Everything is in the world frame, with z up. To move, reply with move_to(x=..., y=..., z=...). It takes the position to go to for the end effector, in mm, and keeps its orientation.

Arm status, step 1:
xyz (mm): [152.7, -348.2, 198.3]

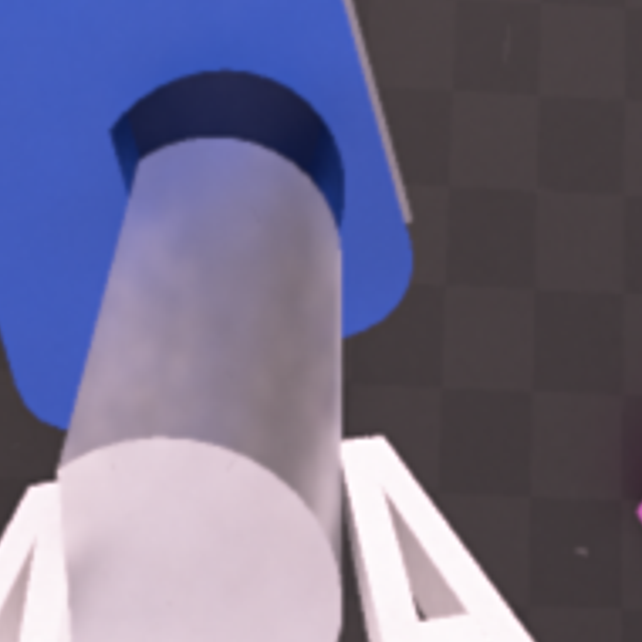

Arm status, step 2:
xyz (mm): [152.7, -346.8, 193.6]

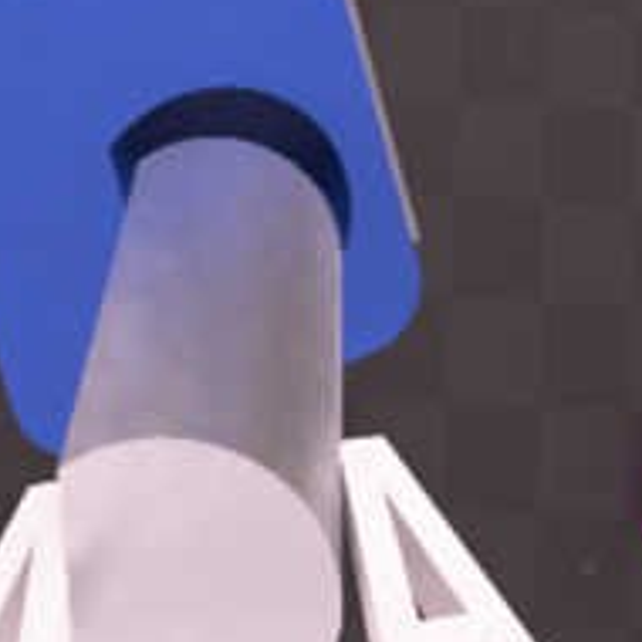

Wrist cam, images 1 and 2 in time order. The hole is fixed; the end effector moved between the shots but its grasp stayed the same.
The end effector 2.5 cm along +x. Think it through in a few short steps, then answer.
Now at [152.7, -346.8, 193.6]
Move by [25.0, 0.0, 0.0]
x: 152.7 + 25.0 = 177.7
y: -346.8 + 0.0 = -346.8
z: 193.6 + 0.0 = 193.6
Answer: move_to(x=177.7, y=-346.8, z=193.6)
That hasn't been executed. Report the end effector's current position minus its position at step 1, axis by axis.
[0.0, 1.4, -4.7]
